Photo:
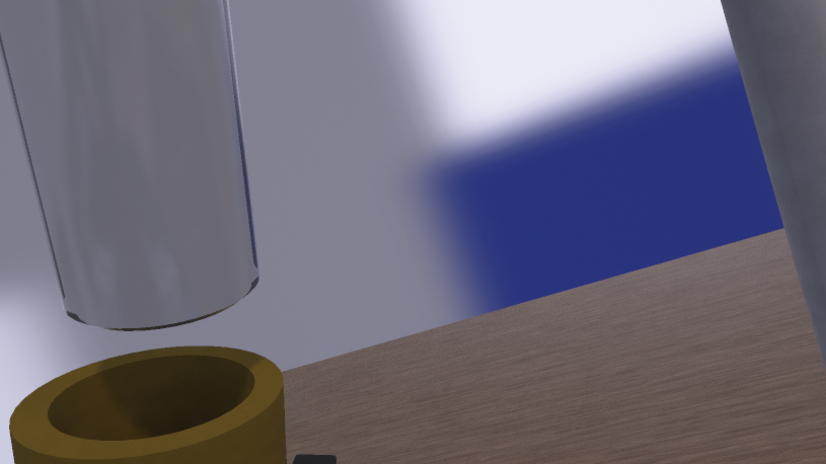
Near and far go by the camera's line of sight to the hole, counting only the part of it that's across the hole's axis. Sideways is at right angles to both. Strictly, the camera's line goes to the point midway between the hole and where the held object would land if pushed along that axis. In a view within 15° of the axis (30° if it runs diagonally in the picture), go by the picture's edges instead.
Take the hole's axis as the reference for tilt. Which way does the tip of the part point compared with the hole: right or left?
Right
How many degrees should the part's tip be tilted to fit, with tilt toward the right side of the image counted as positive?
-4.4°
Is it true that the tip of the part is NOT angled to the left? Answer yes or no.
yes
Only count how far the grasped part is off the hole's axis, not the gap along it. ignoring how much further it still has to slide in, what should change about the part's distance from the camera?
make it closer
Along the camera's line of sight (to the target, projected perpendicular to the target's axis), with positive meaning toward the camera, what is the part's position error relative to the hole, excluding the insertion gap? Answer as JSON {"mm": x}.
{"mm": -3.1}
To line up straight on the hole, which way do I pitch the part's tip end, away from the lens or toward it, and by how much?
Toward the lens, 7.3°
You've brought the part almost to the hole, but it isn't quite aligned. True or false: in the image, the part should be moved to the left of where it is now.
True
